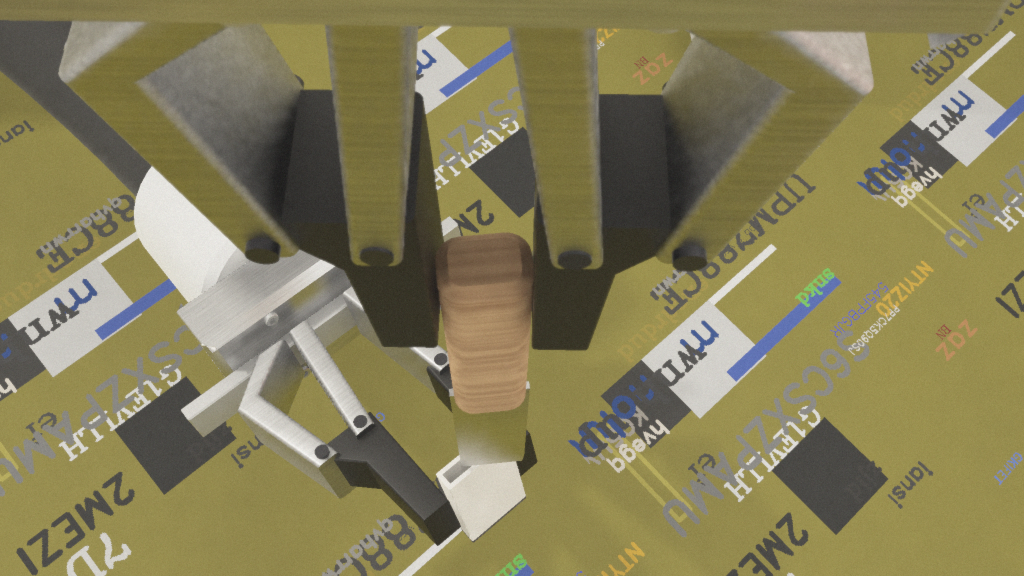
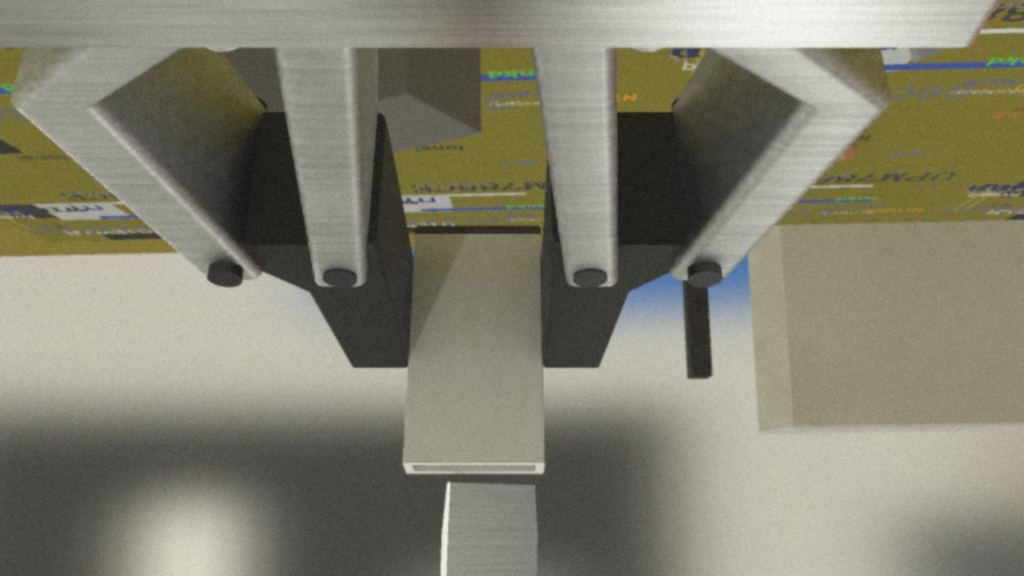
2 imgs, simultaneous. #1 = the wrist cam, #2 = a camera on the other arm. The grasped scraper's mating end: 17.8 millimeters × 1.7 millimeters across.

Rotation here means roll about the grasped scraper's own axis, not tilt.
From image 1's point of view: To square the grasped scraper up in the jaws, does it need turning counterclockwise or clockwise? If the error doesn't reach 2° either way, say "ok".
clockwise

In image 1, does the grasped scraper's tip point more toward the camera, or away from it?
away

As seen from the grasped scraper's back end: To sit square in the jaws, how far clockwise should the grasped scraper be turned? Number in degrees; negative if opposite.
7
